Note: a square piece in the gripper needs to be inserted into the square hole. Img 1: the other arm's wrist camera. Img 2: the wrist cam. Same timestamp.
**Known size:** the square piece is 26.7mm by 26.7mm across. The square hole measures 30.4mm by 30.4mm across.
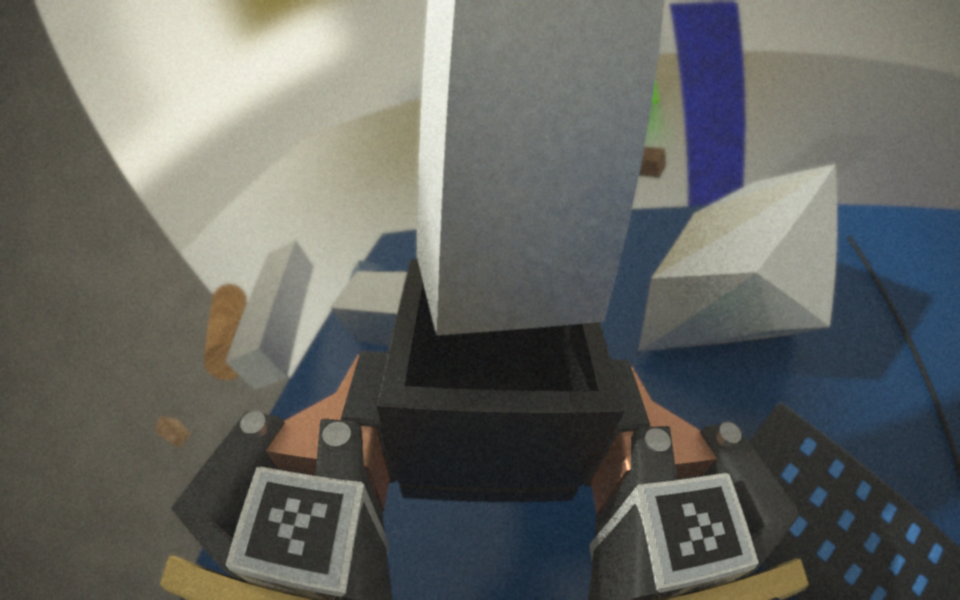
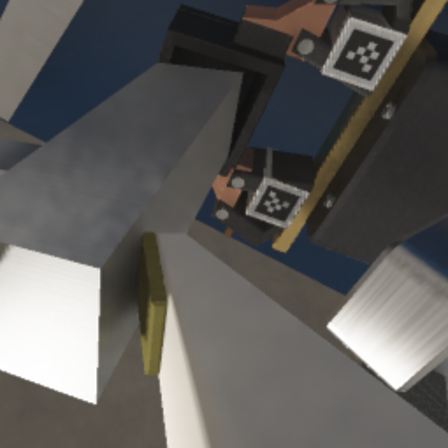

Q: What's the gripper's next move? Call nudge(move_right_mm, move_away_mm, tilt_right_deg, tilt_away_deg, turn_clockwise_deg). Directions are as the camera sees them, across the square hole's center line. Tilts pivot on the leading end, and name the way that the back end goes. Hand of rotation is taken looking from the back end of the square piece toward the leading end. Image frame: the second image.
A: nudge(2.8, 0.1, 9, 3, 13)
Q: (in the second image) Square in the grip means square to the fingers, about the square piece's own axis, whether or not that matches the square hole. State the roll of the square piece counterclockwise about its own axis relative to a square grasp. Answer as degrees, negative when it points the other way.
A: -1
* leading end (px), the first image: (501, 284)
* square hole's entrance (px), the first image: (500, 322)
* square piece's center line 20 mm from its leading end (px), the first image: (514, 171)
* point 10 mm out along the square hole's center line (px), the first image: (505, 277)
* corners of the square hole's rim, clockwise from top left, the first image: (425, 268), (569, 275), (598, 391), (404, 386)
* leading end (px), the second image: (193, 109)
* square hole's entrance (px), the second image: (203, 104)
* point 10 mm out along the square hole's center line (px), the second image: (201, 116)
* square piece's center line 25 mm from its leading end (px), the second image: (172, 135)
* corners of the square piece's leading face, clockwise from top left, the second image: (157, 62), (243, 72), (228, 155), (150, 141)
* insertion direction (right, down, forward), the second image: [0.25, -0.59, 0.77]
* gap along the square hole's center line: 6.3 mm
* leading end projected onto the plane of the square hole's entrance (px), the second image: (195, 102)
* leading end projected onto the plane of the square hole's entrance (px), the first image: (498, 311)
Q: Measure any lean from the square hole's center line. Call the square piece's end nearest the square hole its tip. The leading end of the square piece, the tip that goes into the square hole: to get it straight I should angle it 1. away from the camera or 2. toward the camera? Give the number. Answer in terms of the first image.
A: 1
